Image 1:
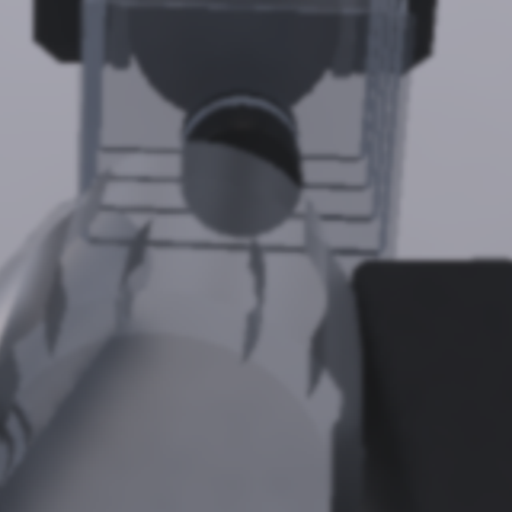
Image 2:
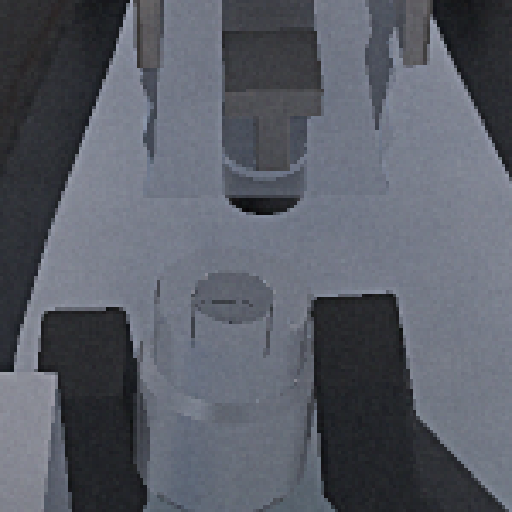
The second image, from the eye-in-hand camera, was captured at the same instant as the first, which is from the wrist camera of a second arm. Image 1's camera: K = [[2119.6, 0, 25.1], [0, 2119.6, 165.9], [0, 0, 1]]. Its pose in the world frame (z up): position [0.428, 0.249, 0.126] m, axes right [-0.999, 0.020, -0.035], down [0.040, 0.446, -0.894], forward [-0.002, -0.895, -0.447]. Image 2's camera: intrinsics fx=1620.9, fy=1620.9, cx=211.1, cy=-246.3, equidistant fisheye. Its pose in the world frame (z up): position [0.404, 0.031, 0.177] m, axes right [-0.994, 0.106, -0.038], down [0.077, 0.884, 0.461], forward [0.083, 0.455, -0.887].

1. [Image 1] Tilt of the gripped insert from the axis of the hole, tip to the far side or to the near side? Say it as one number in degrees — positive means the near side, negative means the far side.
1
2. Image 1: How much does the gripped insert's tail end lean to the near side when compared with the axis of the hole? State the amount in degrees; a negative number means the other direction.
-1
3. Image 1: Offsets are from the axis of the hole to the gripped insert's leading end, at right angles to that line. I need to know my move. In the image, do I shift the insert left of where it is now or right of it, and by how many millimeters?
Left of it, 1.9 mm
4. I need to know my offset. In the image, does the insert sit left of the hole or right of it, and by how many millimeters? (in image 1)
Right of it, 1.9 mm
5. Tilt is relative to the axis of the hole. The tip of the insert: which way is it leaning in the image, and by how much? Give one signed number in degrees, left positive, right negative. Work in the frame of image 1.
-4°
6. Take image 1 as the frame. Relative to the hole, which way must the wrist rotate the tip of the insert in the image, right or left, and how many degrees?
Left, 4 degrees
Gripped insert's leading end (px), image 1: (241, 183)
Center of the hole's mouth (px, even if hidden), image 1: (195, 268)
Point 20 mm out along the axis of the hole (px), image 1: (216, 141)
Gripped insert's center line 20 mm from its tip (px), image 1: (236, 79)
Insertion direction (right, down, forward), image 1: [-0.14, 0.36, -0.92]
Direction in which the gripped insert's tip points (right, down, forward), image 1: [-0.08, 0.36, -0.93]
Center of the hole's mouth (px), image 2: (233, 295)
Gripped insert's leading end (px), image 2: (263, 191)
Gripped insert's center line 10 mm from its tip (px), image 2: (264, 101)
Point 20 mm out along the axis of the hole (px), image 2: (247, 129)
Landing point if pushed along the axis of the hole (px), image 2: (254, 296)
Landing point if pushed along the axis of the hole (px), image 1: (231, 271)
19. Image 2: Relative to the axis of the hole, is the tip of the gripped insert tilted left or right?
Right
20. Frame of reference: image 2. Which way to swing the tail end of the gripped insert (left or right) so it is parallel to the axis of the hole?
Right
